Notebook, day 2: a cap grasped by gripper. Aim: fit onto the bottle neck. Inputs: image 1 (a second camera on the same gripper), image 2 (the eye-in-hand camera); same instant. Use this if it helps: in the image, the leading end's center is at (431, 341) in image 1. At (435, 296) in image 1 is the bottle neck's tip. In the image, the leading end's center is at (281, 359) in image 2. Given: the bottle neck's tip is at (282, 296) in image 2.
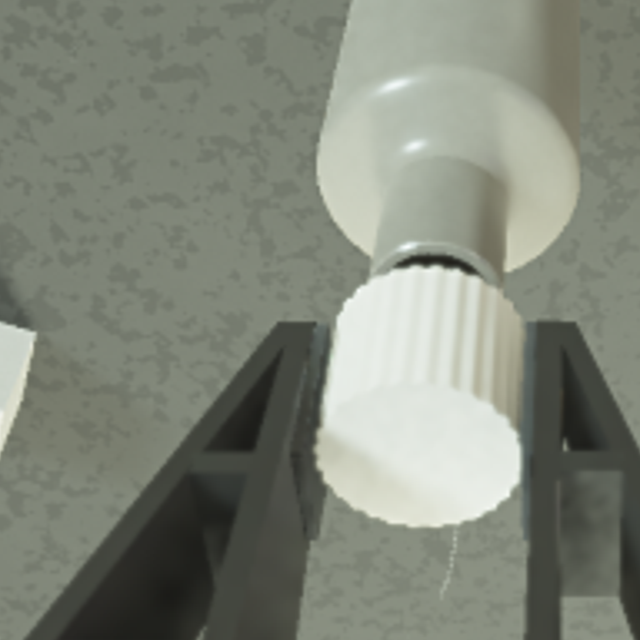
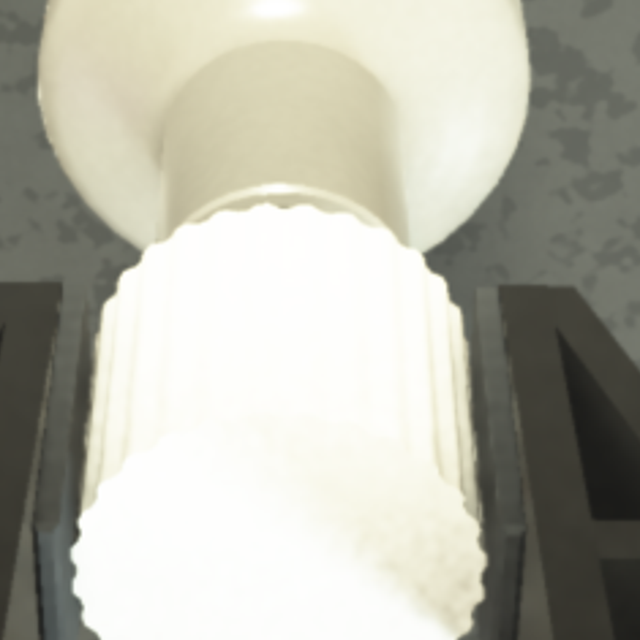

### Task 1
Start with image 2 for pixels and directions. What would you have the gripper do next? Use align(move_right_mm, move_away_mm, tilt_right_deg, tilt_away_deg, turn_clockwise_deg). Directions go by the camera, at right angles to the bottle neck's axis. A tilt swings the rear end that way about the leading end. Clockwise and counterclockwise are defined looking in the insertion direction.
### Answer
align(0.1, 0.6, 0, 0, 0)

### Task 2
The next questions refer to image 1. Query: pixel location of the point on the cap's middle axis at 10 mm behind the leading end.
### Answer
(424, 405)

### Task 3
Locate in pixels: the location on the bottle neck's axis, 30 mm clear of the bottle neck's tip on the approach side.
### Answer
(412, 495)

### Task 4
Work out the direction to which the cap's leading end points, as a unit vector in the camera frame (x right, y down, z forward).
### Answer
[0.00, -0.66, 0.75]

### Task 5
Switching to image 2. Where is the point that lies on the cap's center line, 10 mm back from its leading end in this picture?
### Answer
(279, 475)

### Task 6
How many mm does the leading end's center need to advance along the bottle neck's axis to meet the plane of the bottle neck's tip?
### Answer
6.8 mm

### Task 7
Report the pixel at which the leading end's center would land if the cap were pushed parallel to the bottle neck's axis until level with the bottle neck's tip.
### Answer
(281, 287)

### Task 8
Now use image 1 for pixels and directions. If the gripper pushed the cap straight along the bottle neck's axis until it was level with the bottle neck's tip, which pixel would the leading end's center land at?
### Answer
(436, 301)

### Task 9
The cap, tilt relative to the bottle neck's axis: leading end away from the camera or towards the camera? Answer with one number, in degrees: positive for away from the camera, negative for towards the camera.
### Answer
0

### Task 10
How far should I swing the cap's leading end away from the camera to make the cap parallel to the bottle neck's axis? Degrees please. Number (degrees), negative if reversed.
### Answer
0

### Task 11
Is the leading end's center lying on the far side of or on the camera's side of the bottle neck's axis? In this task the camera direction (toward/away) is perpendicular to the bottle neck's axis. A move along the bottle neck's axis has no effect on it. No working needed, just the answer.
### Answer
far side

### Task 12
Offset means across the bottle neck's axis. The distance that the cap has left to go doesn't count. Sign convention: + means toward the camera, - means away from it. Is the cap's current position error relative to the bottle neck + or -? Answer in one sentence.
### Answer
The error is -.
